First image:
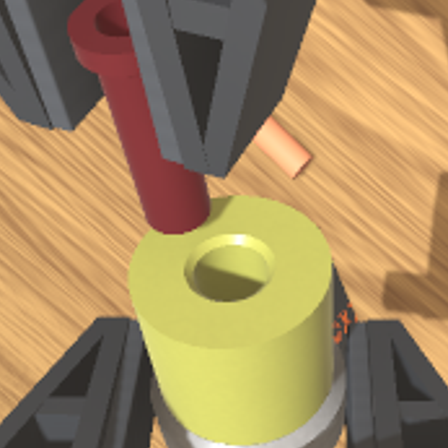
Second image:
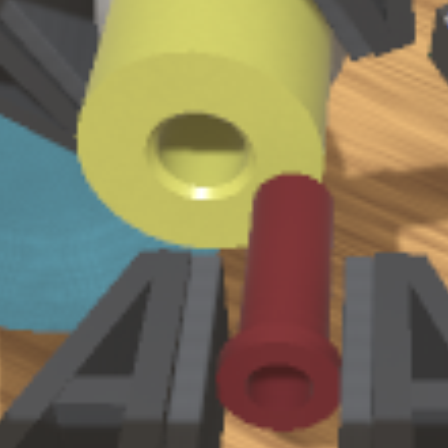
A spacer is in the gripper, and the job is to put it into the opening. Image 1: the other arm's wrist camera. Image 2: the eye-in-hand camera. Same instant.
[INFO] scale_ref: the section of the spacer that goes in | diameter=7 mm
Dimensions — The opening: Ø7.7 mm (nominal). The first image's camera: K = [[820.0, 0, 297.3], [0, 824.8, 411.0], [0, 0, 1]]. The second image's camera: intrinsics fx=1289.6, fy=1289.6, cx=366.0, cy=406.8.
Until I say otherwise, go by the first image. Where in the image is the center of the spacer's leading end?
(178, 209)
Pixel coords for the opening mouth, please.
(229, 267)
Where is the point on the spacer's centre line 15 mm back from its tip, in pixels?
(143, 85)
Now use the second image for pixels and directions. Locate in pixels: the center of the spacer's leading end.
(293, 206)
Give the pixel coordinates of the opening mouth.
(200, 157)
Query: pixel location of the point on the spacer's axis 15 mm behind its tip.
(284, 327)
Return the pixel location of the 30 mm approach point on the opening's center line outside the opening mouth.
(153, 434)
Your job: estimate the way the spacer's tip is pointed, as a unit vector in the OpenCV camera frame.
[0.01, -0.73, 0.68]
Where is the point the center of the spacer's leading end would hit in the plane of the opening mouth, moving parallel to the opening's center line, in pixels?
(294, 193)
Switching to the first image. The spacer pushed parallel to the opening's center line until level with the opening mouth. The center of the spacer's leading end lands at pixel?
(180, 222)
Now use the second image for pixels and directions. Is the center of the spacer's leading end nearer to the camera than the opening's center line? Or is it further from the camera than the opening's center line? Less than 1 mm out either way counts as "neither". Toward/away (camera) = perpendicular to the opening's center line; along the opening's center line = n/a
further
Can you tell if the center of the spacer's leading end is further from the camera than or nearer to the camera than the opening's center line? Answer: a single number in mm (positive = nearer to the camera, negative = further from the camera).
-2
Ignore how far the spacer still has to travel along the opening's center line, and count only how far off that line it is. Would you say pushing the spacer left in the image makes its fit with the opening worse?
No
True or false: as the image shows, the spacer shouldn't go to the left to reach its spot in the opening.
False
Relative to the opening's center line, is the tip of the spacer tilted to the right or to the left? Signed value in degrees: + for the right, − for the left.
0
